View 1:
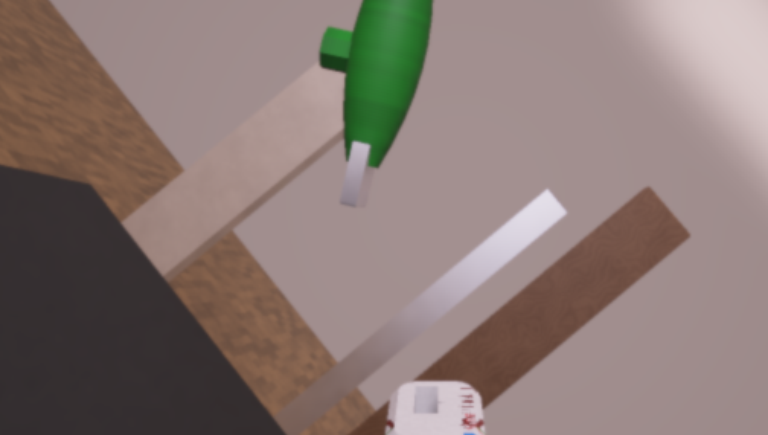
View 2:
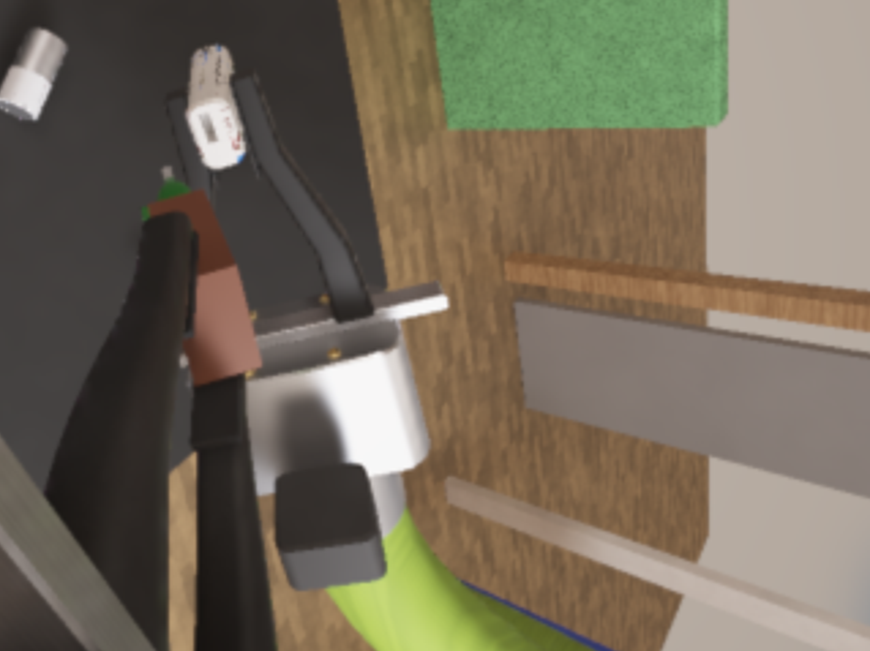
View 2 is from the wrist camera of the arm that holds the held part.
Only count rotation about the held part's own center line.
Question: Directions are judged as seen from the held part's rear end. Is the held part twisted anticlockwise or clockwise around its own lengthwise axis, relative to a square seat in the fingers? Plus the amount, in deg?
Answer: 5.8° clockwise
